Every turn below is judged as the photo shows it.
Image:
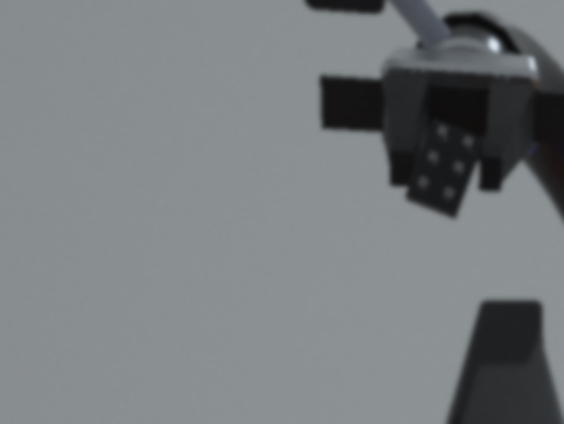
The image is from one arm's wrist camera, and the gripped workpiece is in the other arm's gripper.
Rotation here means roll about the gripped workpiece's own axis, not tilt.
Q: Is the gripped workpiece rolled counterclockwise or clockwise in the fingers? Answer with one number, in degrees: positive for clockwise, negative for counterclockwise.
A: 18
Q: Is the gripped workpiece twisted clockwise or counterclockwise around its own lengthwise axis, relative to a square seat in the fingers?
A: clockwise
